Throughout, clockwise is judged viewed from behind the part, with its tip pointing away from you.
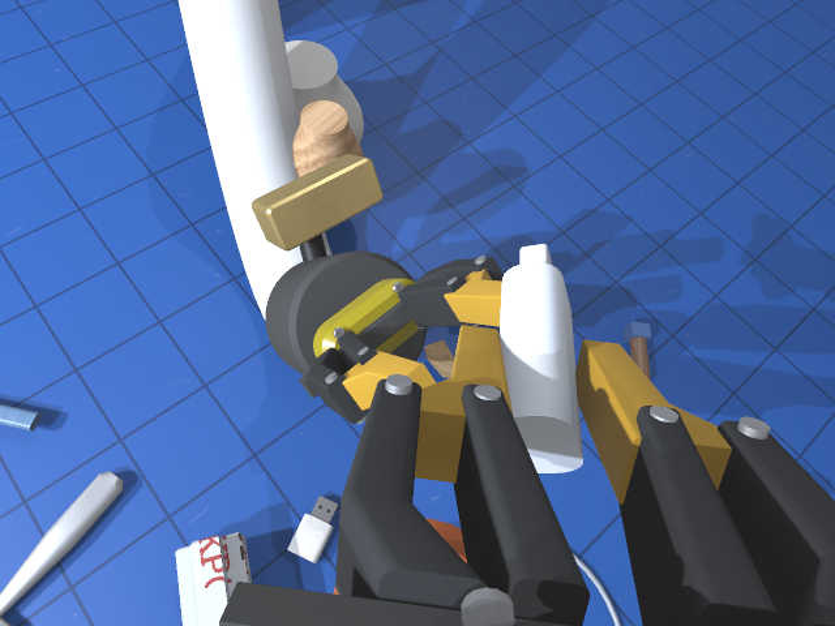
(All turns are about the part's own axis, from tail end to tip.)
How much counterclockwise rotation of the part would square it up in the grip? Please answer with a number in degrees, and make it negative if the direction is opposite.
-23.0
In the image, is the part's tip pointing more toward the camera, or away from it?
away
